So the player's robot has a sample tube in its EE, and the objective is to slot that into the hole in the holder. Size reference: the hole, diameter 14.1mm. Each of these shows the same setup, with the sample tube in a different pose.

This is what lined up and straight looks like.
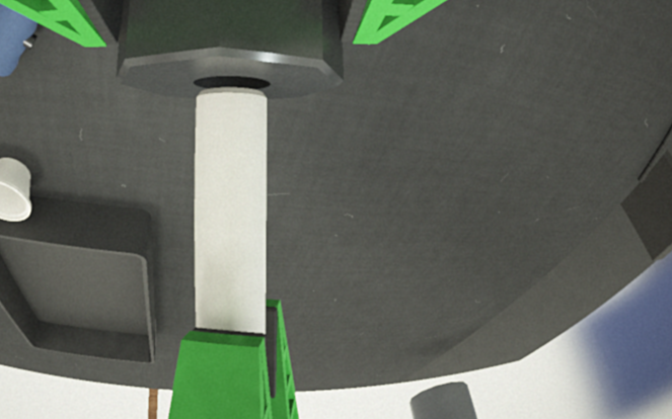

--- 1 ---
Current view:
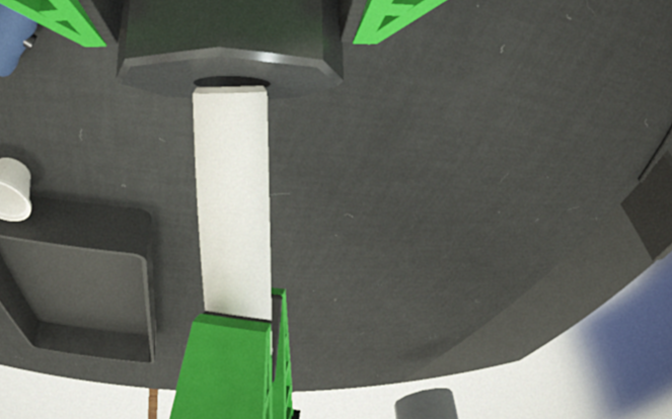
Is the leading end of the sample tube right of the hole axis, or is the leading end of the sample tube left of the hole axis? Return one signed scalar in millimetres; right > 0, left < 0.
-0.4
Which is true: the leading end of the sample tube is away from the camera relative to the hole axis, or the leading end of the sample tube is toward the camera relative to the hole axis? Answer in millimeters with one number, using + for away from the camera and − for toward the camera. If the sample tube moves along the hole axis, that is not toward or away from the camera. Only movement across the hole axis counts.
-4.2
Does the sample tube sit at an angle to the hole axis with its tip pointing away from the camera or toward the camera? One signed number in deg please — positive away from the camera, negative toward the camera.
-11
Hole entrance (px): [231, 83]

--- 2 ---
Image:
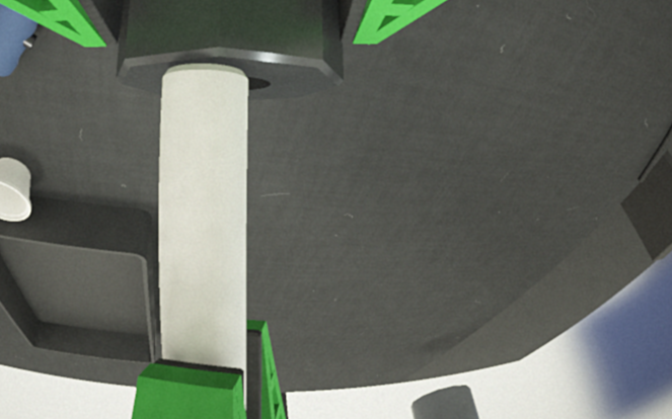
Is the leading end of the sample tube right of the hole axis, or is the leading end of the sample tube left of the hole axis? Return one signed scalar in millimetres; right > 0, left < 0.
-4.4
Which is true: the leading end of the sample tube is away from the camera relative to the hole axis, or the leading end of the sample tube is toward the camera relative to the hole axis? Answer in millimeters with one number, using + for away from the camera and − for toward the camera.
-14.1
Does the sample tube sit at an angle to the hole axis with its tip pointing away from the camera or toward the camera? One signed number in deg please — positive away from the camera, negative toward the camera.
1
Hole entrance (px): [231, 83]

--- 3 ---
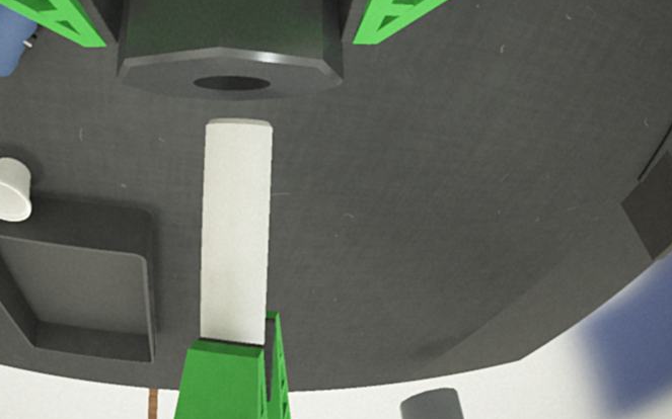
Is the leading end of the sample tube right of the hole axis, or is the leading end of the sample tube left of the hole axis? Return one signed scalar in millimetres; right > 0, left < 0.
1.5
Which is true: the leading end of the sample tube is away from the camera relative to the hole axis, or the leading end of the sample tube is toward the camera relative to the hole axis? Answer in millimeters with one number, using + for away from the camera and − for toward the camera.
5.9
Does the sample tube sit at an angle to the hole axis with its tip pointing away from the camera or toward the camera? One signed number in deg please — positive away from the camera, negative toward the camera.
0
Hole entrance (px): [231, 83]

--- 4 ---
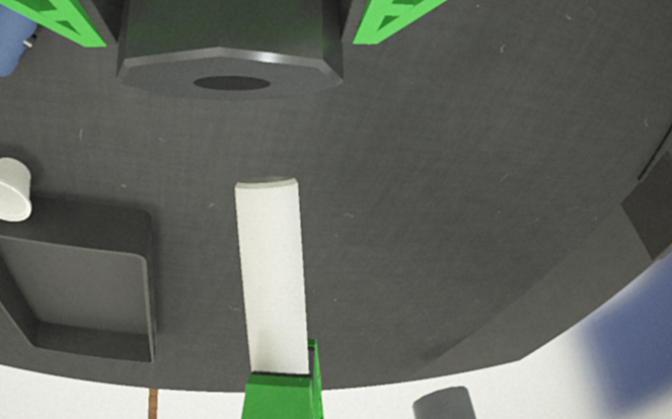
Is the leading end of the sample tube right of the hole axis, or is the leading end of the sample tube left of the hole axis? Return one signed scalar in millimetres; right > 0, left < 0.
6.7
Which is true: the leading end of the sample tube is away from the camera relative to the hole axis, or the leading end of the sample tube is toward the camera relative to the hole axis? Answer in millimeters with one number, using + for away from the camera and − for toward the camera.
10.8
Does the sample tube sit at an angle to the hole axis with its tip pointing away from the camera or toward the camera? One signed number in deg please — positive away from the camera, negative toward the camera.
-5
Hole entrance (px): [231, 83]

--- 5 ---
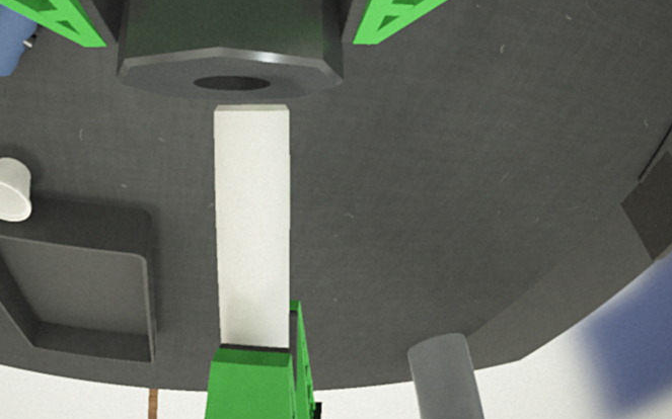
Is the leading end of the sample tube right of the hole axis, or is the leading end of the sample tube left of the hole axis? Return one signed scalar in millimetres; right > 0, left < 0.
3.5
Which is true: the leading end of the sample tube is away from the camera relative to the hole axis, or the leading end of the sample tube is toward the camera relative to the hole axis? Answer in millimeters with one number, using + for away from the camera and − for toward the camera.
-4.9
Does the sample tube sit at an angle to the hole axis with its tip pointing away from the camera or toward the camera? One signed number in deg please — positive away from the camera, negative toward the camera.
-8
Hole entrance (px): [231, 83]

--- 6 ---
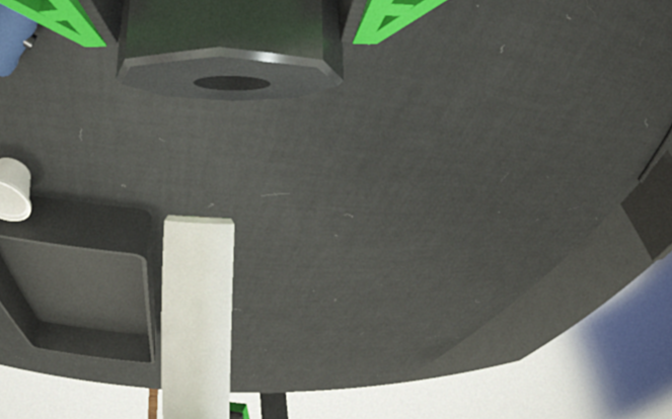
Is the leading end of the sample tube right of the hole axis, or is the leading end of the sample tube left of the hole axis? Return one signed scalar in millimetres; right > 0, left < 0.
-5.5
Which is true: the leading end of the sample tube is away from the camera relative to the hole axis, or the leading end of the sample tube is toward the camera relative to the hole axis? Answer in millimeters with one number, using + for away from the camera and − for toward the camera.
1.7
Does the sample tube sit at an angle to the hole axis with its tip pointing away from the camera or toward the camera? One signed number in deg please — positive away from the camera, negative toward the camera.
6
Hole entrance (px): [231, 83]

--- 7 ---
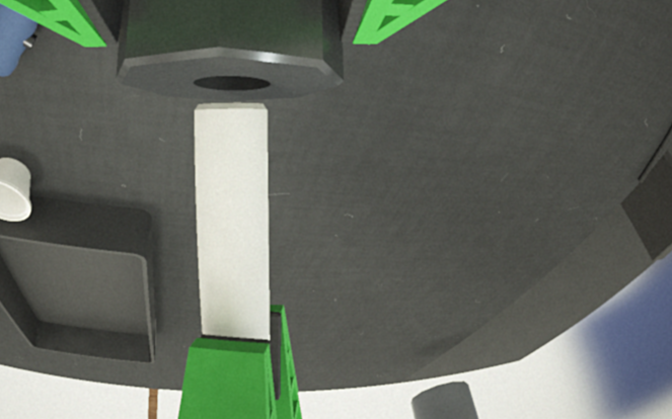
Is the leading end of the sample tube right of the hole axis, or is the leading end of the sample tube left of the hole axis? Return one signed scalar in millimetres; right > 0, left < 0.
-0.2
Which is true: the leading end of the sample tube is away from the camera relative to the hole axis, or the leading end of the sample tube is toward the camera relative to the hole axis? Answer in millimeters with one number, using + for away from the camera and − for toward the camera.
-2.2
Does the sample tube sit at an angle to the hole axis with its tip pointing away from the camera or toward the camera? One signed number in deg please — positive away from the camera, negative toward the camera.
-6
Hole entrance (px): [231, 83]
